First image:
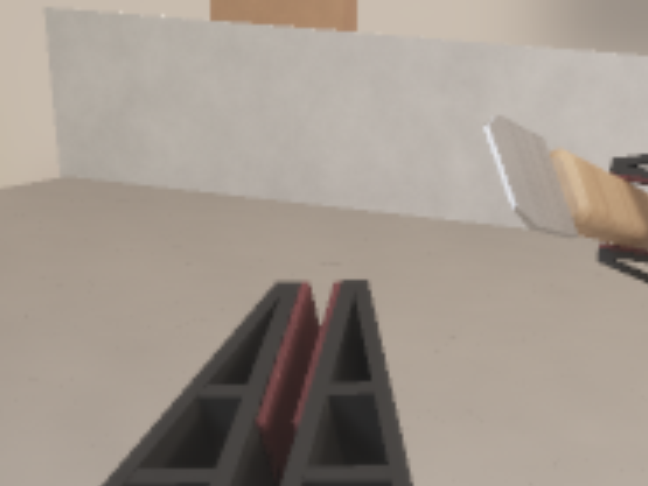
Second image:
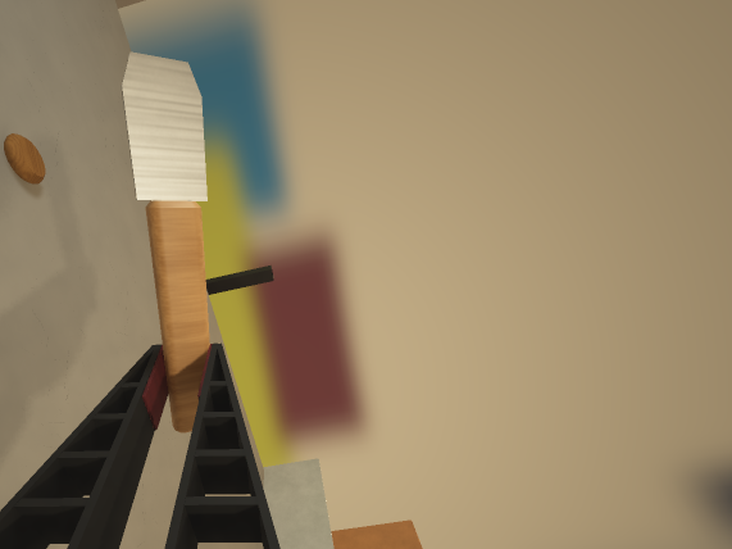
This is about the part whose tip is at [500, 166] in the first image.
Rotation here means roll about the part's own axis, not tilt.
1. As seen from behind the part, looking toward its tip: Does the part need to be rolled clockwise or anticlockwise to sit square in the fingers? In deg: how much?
anticlockwise, 29.0°

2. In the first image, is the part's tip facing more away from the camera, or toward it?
toward

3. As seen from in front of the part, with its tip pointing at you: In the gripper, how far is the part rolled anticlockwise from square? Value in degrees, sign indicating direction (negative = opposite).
29.0

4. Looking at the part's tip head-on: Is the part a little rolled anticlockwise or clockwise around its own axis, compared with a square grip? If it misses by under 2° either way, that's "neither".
anticlockwise

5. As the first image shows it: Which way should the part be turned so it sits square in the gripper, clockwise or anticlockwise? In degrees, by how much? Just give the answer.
clockwise, 29.0°
